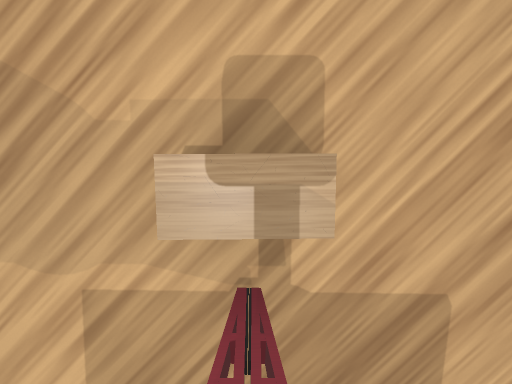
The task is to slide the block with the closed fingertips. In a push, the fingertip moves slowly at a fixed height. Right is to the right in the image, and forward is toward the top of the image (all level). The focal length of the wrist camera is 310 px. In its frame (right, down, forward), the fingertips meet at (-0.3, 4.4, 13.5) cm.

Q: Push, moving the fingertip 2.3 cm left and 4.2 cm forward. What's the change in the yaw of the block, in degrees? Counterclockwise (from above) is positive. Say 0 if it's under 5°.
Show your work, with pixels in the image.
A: The push goes from (249, 294) to (192, 199).
In the image, it goes mostly up.
The center of mass is at (246, 190).
The push's line passes left of the center of mass.
Pushing up, left of the center of mass, turns it clockwise.
Answer: -20
